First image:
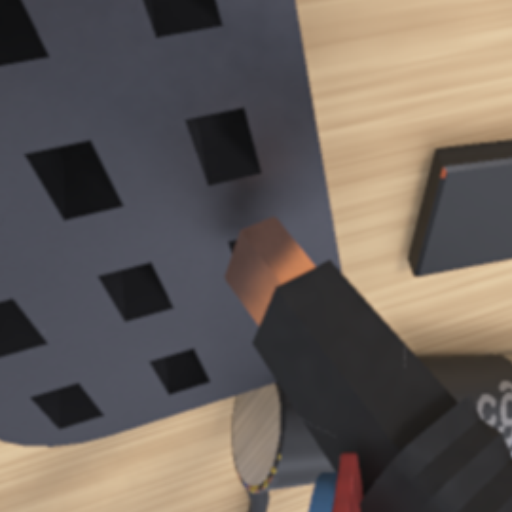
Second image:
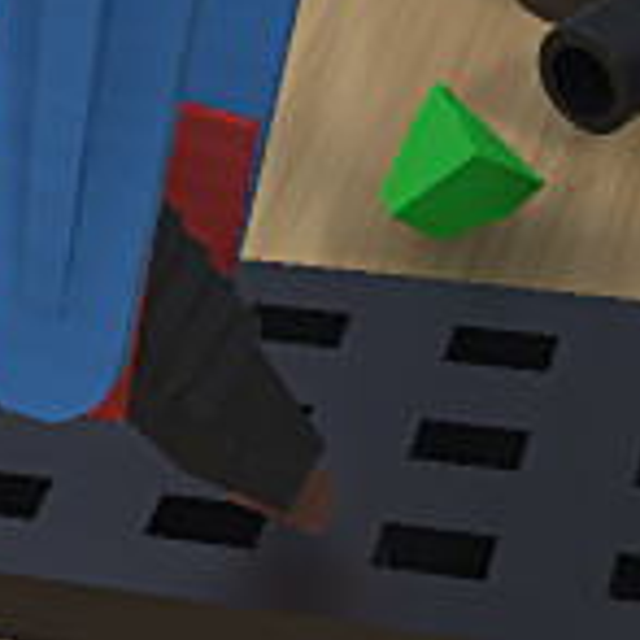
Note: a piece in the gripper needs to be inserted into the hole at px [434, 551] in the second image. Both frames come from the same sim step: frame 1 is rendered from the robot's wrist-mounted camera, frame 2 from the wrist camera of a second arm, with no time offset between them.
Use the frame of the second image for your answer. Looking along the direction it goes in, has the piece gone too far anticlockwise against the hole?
No

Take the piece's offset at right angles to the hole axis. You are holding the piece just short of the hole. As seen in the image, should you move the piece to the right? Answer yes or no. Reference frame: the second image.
Yes

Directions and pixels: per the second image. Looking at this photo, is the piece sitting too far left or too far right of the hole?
It's sitting too far left.

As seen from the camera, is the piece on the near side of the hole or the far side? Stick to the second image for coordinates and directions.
far

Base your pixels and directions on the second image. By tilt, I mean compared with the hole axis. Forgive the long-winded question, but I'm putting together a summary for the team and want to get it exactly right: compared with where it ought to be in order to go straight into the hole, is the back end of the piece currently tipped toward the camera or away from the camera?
Toward

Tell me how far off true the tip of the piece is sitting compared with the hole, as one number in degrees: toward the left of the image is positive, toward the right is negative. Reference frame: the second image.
-18°

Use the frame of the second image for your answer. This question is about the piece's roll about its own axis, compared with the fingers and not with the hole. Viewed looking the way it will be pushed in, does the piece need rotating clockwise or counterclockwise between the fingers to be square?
counterclockwise
